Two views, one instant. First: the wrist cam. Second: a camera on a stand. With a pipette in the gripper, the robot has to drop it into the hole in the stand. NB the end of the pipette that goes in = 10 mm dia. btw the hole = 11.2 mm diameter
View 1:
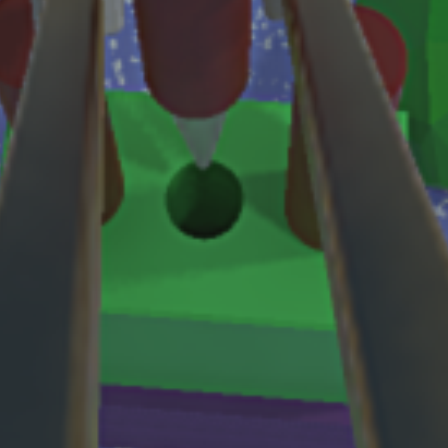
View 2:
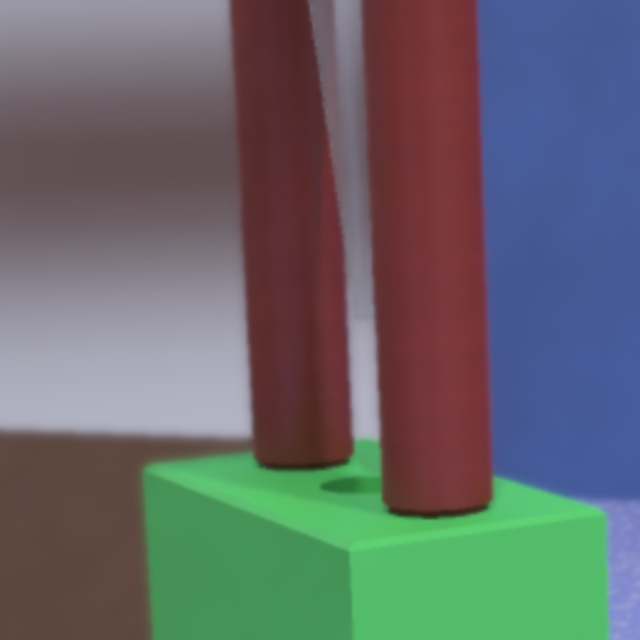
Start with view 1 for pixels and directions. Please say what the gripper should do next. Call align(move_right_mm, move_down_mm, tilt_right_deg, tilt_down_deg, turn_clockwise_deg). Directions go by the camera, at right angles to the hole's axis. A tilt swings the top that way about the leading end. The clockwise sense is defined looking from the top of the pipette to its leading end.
align(-0.2, 0.3, 0, 0, 0)
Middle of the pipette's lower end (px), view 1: (203, 160)
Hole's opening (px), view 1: (204, 199)
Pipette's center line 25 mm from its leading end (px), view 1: (199, 105)
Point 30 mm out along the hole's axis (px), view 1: (199, 140)
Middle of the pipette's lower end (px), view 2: (363, 318)
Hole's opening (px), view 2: (368, 484)
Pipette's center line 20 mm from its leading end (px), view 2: (356, 140)
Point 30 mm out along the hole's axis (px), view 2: (356, 224)
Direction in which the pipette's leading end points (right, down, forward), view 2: [0.03, 0.97, 0.22]
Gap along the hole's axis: 19.3 mm
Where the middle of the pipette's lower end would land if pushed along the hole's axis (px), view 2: (371, 484)
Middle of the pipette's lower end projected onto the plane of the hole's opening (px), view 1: (205, 197)
